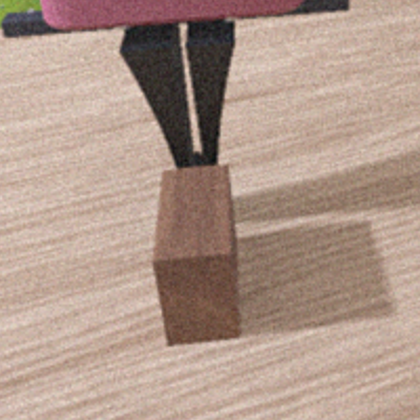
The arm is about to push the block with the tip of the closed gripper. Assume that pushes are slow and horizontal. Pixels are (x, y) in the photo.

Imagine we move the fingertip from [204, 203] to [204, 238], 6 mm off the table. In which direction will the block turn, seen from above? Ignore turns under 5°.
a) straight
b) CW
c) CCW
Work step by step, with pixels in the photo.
In the photo, it goes mostly down.
The center of mass is at [199, 250]. Projected to the push's height, it's at [203, 275].
The push's line passes through the center of mass.
Pushing down, through the center of mass, slides it with almost no turn.
Answer: a
